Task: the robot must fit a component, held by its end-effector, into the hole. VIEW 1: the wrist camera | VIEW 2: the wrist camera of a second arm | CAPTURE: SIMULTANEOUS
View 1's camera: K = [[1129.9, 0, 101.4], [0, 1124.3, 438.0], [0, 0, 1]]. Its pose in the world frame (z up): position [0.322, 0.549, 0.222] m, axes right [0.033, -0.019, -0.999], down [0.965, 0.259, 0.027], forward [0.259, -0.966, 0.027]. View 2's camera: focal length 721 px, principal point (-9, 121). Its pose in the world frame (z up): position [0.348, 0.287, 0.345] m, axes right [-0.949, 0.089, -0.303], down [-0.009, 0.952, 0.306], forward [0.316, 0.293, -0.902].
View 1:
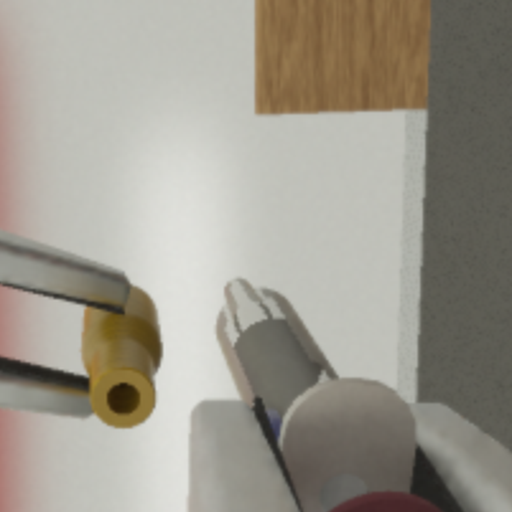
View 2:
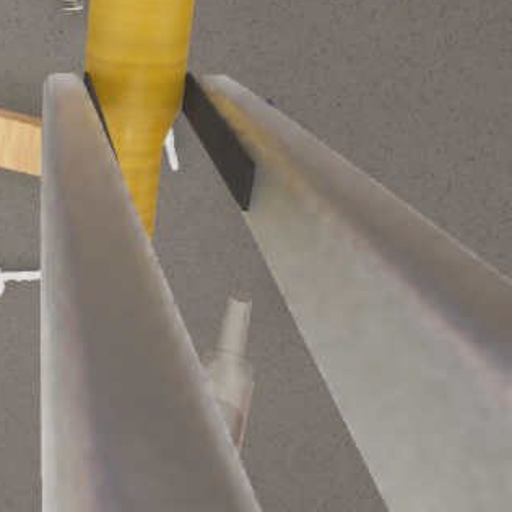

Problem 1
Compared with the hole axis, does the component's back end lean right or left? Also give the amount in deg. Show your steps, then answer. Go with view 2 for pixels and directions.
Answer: Tip at (241, 296)
20 mm back along its center line: (226, 372)
If it were straight, that would be at (228, 375)
The difference has a component of 1.8 px left
At about 4.87 px/mm, that's 1.8 / 4.87 = 0.4 mm
Its back end leans asin(0.4 / 20) = 1° that way, so its tip points right
So: left, 1°
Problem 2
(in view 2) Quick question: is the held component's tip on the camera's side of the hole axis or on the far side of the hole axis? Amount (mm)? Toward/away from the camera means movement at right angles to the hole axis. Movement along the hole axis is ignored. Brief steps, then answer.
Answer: View 2: tip at (241, 296), hole at (119, 235)
View 1: tip at (238, 291), hole at (123, 398)
Let g be the gap along the axis, d the offset away from view 2's camera, and s the offset to the right in view 2
s ≈ 24.4 mm
In view 2 it looks 9.5 mm out along the axis: 0.88 g - 0.47 d + 0.05 s = 9.5
In view 1 it looks 18.5 mm across the axis (right is positive): 1.0 d = 18.5
Solving: g = 19.3 mm, d = 18.5 mm
So: far side, 18.5 mm
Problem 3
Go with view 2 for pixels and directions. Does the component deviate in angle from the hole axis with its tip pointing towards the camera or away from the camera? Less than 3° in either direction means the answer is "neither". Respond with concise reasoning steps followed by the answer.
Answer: Tip at (241, 296)
20 mm back along its center line: (226, 372)
If it were straight, that would be at (228, 375)
The difference has a component of 1.9 px away from the camera
At about 2.87 px/mm, that's 1.9 / 2.87 = 0.7 mm
Its back end leans asin(0.7 / 20) = 2° that way, so its tip points towards the camera
So: neither
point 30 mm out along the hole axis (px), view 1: (125, 464)
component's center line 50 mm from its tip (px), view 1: (297, 406)
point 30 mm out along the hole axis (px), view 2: (106, 368)
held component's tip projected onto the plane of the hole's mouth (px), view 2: (254, 214)
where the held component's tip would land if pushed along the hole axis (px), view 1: (226, 263)
